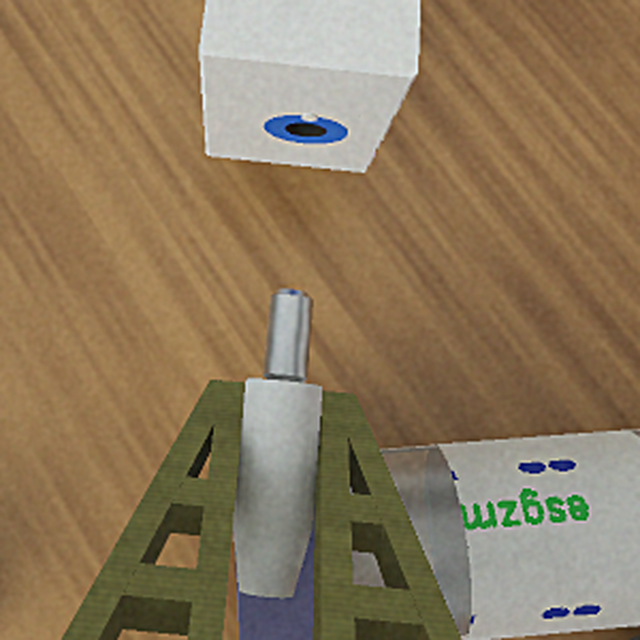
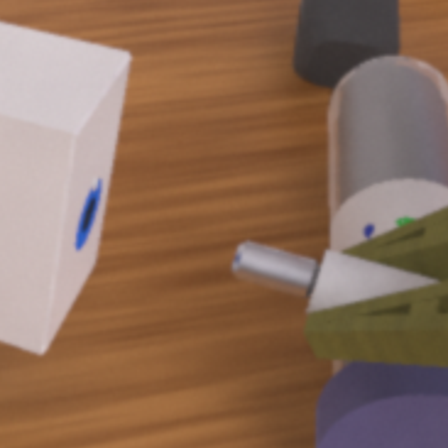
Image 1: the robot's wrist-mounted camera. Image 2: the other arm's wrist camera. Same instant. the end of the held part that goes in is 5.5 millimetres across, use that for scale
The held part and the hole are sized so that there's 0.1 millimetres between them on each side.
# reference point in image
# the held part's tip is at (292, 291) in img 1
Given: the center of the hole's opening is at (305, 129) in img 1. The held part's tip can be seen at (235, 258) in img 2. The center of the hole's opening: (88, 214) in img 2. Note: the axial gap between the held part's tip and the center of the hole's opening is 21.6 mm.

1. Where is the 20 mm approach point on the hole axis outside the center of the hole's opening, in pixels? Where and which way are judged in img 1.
(292, 279)

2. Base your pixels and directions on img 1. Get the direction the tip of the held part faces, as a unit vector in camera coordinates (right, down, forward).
[0.09, -0.92, 0.37]

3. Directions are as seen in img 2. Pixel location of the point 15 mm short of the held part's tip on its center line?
(347, 290)

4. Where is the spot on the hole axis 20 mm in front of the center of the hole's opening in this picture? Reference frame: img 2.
(224, 254)

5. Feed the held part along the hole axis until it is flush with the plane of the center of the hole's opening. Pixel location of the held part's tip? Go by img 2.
(88, 214)

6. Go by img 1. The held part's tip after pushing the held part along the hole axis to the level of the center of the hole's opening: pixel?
(306, 130)

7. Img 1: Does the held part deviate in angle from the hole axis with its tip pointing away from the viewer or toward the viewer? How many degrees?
0°

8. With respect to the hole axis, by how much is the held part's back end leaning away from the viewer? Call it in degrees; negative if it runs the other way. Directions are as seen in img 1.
0

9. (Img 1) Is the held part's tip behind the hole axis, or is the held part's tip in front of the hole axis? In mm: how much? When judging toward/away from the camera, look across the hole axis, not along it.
behind, 0.1 mm

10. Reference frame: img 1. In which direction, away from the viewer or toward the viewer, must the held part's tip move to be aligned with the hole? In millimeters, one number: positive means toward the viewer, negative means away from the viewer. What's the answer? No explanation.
+0.1

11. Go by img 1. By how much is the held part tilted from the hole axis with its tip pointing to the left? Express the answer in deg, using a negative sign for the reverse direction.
0

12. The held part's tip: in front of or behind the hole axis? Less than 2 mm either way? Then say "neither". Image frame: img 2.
neither
